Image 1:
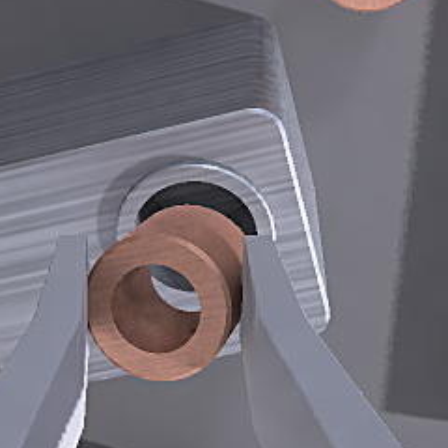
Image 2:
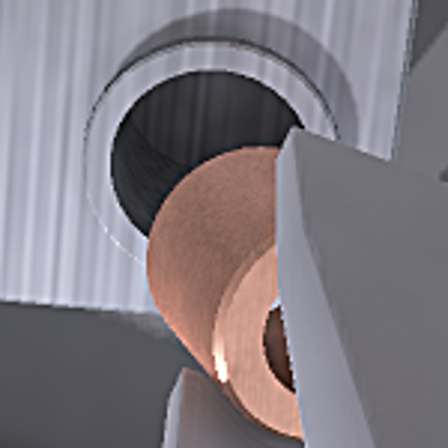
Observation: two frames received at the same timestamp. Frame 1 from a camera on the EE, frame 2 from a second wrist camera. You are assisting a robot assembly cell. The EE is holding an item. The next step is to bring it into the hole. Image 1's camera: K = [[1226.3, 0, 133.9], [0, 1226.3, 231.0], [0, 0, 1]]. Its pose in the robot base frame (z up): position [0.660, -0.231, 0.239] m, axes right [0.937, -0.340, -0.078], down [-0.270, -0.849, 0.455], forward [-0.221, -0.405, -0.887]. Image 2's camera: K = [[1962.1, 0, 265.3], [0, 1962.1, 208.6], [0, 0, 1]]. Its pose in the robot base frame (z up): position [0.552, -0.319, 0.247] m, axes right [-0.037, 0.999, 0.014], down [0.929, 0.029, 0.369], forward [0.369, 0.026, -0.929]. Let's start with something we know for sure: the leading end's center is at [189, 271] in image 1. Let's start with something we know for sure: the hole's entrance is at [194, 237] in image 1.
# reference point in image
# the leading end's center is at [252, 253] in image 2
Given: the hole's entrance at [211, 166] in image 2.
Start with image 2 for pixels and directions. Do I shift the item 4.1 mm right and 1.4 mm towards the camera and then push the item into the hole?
No. That move goes the wrong way. Swing the item's back end 17.7° left and 4.7° away from the camera, pivoting on its leading end. Shift the item 4.1 mm left and 1.4 mm towards the camera. Then slide it straight in.
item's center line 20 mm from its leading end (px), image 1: [159, 304]
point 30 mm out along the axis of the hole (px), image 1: [187, 330]
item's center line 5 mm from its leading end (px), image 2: [268, 269]
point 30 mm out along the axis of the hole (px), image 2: [207, 282]
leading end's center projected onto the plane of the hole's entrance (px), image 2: [250, 179]
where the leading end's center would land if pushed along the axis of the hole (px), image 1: [194, 214]

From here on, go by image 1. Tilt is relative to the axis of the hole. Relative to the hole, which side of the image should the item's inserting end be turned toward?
Left
